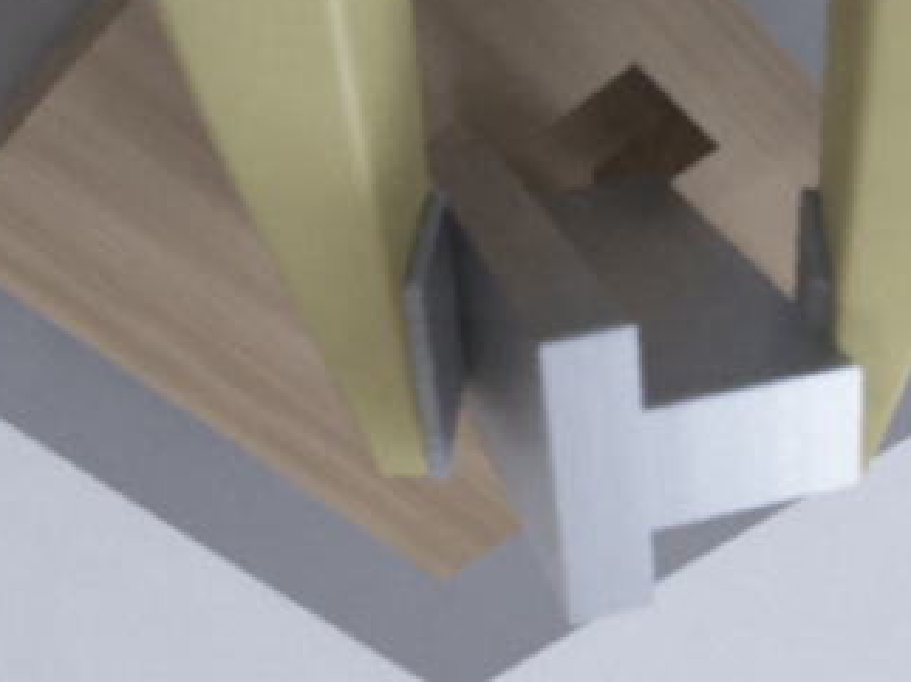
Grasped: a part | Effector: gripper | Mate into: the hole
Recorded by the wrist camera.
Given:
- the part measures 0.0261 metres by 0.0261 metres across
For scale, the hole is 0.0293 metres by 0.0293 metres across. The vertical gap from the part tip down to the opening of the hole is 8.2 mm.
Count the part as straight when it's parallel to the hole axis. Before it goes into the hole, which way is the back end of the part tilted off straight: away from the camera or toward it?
The back end is tilted 15° toward the camera.

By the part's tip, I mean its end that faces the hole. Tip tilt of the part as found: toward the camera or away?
As found, the tip is tilted 15° away from the camera.

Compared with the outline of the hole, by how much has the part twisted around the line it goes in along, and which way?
Clockwise, 39°.

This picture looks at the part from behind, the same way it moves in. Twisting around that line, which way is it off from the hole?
Clockwise.

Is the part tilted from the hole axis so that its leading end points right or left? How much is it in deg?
16° left

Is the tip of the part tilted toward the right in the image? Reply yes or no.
no

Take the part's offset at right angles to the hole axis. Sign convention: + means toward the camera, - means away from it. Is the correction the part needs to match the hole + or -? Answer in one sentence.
The correction is +.

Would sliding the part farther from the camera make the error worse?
Yes

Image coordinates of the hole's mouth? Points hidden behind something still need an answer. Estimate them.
(576, 179)

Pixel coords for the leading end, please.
(546, 240)

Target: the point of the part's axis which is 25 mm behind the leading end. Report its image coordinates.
(616, 332)

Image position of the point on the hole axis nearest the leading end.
(576, 221)

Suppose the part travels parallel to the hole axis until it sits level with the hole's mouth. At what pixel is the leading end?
(547, 198)
